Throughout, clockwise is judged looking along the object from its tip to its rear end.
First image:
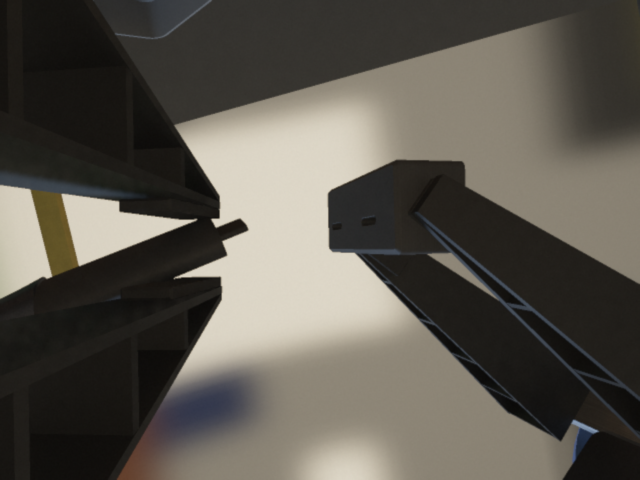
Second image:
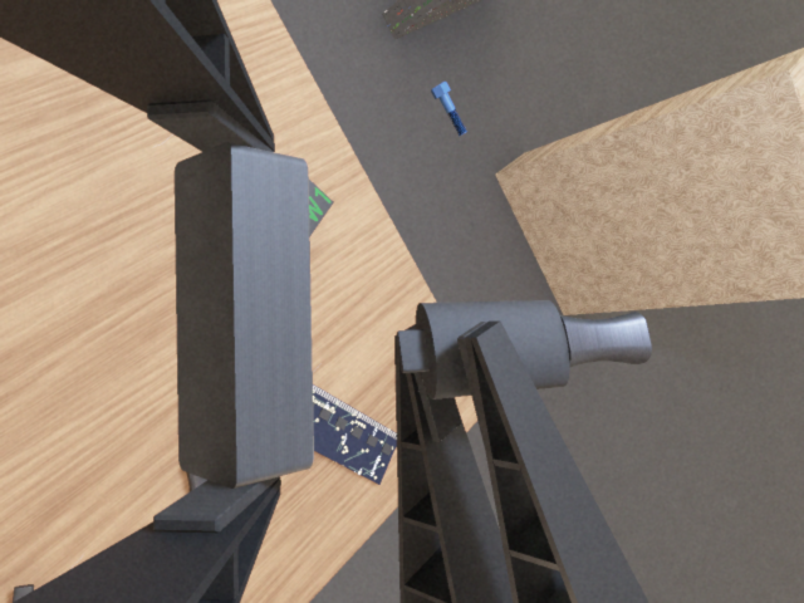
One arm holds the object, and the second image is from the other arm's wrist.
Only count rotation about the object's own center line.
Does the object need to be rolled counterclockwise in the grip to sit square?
No

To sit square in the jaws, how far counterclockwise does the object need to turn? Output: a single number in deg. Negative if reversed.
-15
